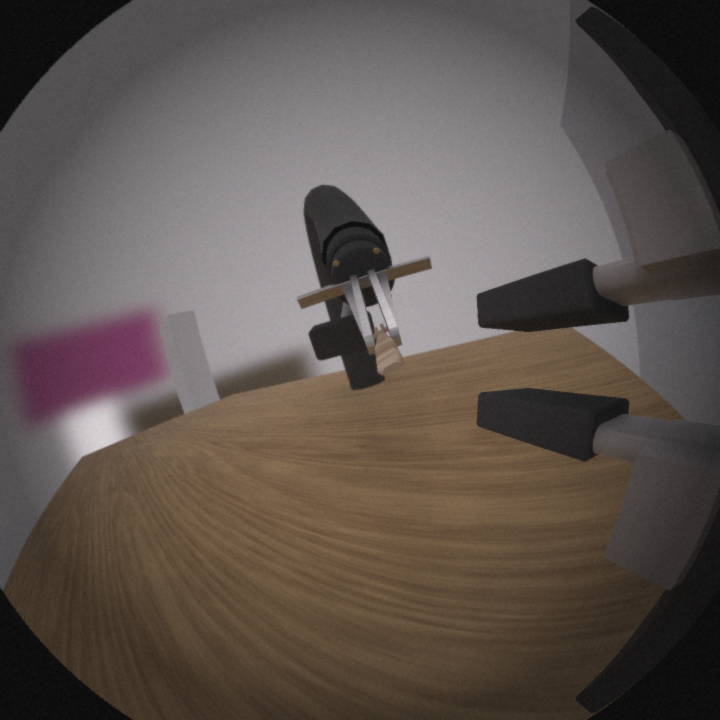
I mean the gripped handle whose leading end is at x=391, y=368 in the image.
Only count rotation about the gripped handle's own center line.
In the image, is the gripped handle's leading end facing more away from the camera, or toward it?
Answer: Toward

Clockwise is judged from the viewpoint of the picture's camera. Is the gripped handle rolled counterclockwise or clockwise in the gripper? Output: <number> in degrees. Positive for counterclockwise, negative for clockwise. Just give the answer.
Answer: +15.0

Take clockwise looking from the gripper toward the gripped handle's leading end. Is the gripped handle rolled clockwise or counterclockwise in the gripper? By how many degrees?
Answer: 15.0° clockwise

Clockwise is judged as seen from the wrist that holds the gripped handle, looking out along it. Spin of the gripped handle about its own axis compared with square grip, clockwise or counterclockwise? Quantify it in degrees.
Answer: 15.0° clockwise
